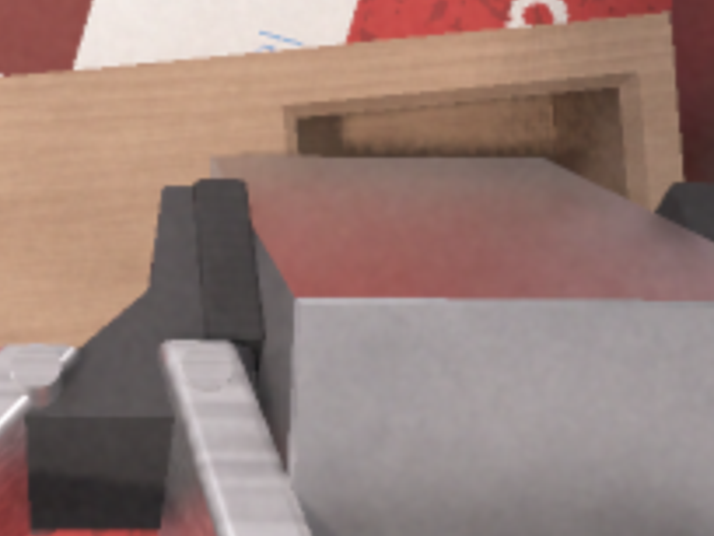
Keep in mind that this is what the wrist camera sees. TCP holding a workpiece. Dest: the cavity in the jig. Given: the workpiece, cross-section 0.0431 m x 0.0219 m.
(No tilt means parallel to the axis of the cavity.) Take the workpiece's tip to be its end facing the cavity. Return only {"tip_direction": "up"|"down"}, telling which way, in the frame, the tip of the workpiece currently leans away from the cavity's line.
{"tip_direction": "up"}

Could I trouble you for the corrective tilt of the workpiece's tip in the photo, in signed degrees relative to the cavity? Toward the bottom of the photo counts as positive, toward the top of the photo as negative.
+7°

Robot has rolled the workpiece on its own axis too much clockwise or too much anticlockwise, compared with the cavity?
clockwise

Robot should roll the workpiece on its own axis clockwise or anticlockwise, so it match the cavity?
anticlockwise

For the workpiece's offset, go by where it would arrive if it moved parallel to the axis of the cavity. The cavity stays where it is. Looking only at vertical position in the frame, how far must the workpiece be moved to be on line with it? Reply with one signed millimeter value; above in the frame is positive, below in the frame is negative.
+11 mm

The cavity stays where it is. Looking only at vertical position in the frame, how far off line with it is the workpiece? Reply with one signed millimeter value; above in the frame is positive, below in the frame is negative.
-11 mm

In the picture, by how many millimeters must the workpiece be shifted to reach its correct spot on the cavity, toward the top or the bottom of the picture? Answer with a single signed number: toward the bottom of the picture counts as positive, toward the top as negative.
-11 mm

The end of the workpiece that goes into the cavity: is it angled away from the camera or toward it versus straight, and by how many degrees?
Toward the camera, 3°

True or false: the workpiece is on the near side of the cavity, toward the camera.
True

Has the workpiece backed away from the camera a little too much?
No

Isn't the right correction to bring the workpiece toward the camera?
No
